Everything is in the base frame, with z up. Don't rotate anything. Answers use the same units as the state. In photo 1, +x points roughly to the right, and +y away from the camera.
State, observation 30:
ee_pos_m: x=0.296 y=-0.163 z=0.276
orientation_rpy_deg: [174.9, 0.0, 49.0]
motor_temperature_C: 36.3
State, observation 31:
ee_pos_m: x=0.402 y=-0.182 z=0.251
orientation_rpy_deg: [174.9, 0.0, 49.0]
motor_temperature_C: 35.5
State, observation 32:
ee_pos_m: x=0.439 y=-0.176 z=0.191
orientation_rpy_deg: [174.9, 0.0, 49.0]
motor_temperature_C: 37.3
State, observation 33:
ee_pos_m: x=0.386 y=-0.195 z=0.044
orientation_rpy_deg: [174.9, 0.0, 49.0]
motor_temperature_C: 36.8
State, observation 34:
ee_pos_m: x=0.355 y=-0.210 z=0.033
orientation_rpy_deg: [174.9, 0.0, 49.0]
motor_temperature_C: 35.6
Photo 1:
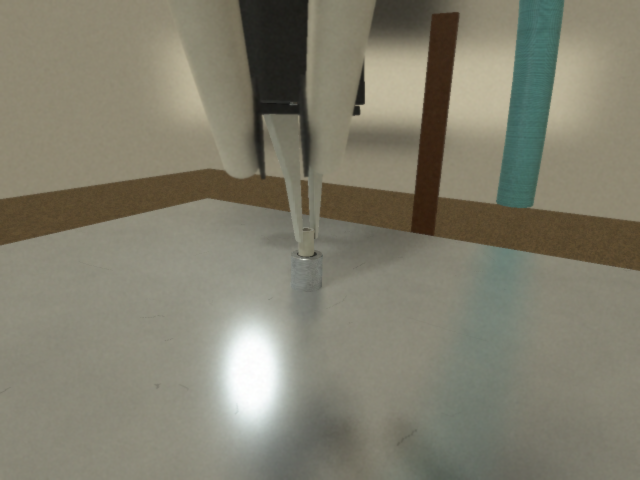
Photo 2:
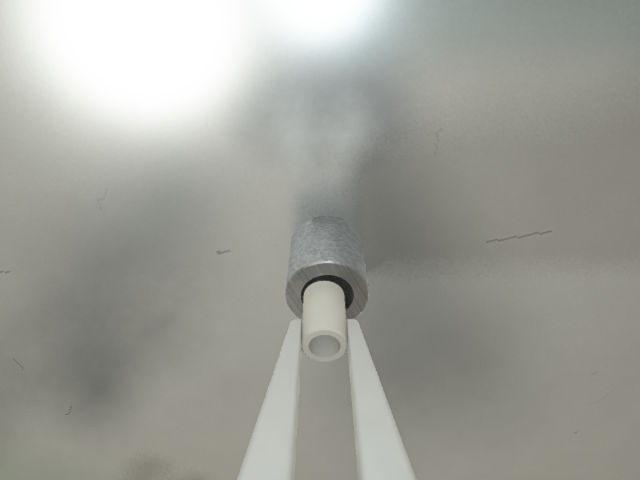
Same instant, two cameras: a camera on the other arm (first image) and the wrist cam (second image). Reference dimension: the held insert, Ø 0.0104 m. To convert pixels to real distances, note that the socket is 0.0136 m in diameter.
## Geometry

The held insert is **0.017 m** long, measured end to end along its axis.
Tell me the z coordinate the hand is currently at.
0.033
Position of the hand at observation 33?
x=0.386 y=-0.195 z=0.044
